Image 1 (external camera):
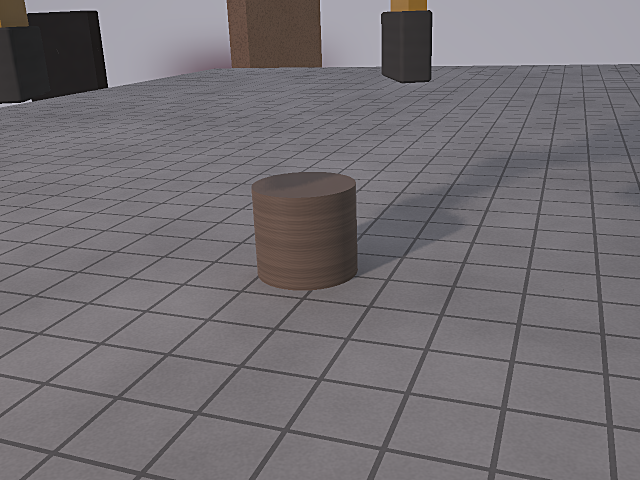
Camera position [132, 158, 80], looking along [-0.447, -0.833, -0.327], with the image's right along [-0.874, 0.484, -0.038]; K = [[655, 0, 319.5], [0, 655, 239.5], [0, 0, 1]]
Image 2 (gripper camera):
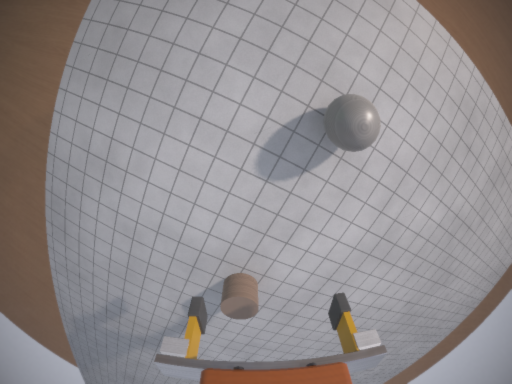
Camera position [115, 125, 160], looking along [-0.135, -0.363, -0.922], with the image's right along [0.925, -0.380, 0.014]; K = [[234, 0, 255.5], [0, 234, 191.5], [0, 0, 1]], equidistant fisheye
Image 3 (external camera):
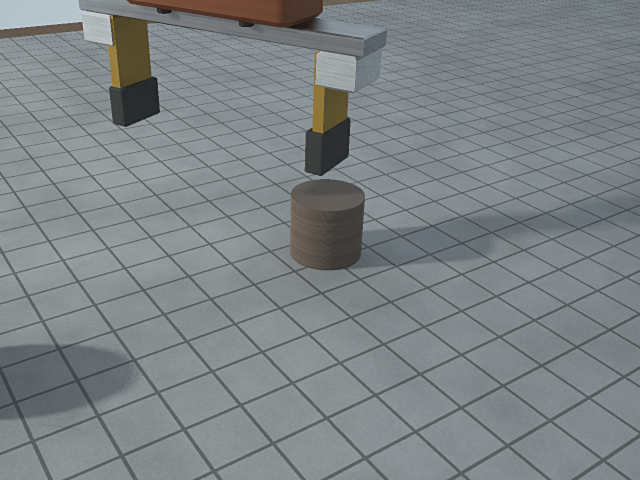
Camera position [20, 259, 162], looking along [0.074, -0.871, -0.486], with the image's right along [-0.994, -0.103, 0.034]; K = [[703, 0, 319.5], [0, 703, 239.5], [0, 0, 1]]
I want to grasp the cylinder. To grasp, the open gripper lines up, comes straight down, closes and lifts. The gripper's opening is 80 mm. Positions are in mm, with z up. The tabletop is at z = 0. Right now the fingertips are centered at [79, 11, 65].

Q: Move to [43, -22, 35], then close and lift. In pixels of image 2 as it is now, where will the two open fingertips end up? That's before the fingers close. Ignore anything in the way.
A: [195, 311] and [288, 312]

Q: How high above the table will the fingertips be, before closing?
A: 35 mm

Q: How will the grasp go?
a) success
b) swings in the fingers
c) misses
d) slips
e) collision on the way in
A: c

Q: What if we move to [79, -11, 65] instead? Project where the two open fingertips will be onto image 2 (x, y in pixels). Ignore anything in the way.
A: [222, 325] and [335, 320]

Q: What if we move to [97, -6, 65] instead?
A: [243, 316] and [359, 307]

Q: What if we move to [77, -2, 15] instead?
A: [221, 270] and [316, 268]
